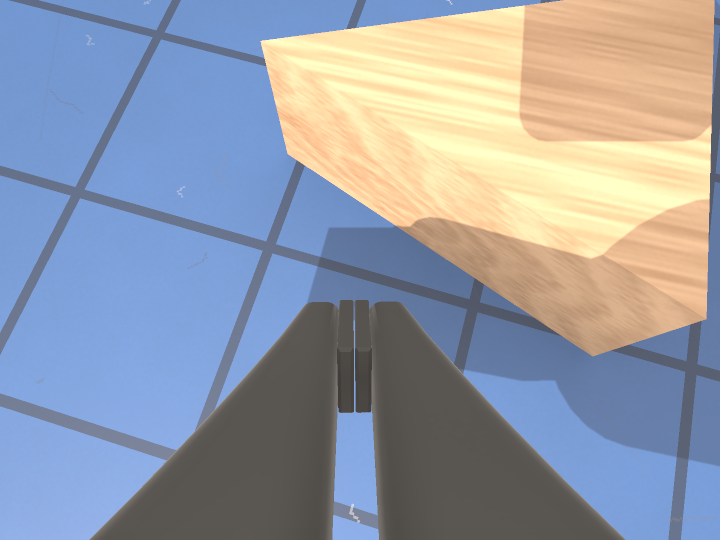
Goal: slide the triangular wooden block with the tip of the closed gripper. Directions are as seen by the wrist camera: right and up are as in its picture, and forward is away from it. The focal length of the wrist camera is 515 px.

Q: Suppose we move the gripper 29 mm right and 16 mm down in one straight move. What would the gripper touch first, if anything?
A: Nothing

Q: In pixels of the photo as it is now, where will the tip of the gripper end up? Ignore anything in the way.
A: (517, 418)

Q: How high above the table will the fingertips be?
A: 25 mm
